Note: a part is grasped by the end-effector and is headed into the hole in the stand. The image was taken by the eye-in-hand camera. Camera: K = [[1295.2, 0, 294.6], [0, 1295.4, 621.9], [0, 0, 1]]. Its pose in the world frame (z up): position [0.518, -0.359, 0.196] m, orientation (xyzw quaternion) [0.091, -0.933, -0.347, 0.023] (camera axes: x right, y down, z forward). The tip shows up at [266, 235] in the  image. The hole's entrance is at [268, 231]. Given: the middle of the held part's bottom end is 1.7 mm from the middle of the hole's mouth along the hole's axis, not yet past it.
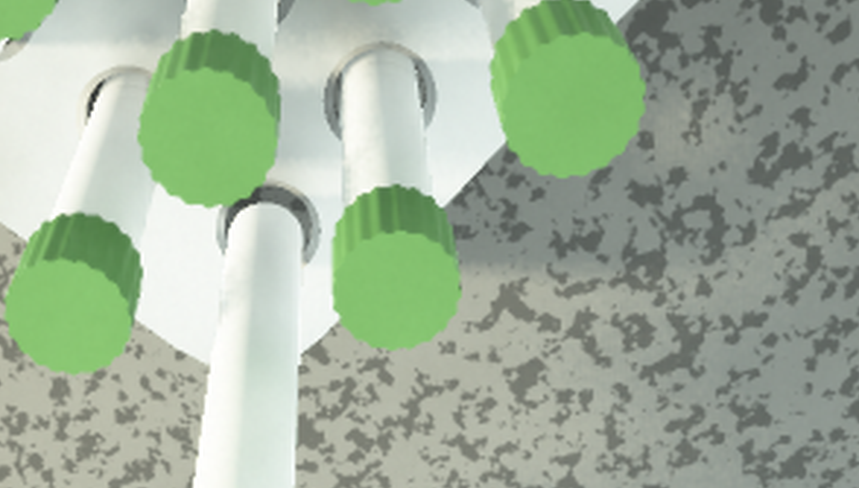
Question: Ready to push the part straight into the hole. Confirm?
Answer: Yes. It's lined up and straight, so guide it straight in.
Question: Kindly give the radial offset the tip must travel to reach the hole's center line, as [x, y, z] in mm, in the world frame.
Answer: [-0.2, 0.2, 0.0]
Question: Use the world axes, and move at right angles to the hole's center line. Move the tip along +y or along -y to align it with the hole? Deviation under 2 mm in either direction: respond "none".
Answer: none
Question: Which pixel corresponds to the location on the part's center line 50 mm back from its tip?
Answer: [247, 456]
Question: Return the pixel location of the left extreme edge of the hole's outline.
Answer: [224, 227]
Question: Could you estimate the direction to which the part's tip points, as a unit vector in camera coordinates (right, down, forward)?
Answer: [0.02, -0.65, 0.76]
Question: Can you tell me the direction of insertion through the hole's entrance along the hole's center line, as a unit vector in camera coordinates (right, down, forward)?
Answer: [0.02, -0.65, 0.76]
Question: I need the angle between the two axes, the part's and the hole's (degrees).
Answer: 0°
